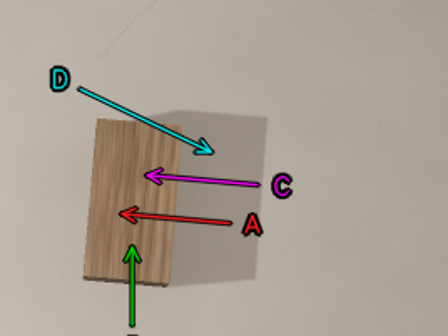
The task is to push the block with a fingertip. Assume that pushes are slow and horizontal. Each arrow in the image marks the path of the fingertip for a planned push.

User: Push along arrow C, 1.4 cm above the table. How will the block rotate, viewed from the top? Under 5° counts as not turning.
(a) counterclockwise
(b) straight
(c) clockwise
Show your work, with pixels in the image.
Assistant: The push goes from (258, 184) to (147, 175).
In the image, it goes mostly left.
The center of mass is at (132, 203).
The push's line passes above the center of mass.
Pushing left, above the center of mass, turns it counterclockwise.
Answer: a
